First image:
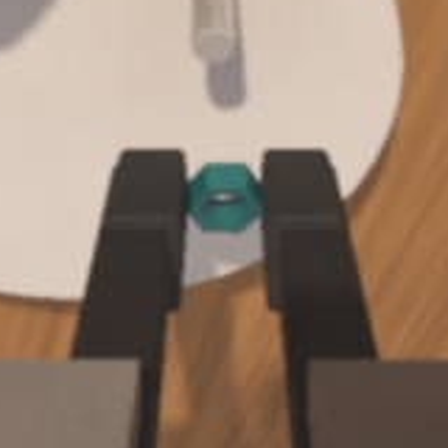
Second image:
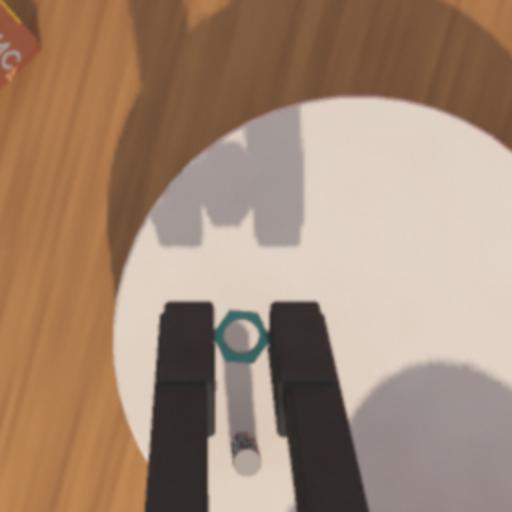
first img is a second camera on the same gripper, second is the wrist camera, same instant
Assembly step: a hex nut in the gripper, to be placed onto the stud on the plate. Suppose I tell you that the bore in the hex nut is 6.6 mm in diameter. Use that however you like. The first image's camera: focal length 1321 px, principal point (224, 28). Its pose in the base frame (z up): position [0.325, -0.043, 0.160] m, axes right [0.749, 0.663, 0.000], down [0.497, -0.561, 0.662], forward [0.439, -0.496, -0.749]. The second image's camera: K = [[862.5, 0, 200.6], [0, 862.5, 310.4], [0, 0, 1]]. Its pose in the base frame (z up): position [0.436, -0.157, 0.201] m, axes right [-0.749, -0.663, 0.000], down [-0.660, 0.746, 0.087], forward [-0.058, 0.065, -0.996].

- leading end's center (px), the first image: (223, 183)
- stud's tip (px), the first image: (213, 48)
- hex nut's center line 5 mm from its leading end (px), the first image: (225, 210)
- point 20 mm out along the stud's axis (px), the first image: (212, 162)
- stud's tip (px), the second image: (247, 463)
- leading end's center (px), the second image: (241, 335)
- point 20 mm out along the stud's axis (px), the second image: (253, 493)
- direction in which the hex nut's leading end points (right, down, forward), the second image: [0.05, -0.07, 1.00]
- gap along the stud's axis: 0.4 mm
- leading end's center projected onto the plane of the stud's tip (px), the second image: (241, 334)
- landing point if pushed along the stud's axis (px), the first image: (223, 180)

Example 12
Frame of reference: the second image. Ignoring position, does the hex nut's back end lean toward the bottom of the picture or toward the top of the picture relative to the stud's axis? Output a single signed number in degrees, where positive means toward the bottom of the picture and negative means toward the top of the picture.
-1.2

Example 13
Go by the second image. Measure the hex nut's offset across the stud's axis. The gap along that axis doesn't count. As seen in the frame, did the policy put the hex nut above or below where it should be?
Above

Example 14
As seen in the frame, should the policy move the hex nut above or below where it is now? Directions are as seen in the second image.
Below

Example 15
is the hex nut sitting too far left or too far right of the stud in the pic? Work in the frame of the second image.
too far left

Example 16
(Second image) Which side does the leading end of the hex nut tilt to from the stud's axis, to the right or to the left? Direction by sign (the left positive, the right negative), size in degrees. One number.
-3.1

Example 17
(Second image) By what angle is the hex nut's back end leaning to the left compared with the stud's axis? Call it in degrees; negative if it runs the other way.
+3.1

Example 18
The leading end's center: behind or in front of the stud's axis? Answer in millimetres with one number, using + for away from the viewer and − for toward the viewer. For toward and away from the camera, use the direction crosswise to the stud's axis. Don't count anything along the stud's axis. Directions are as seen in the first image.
+25.5
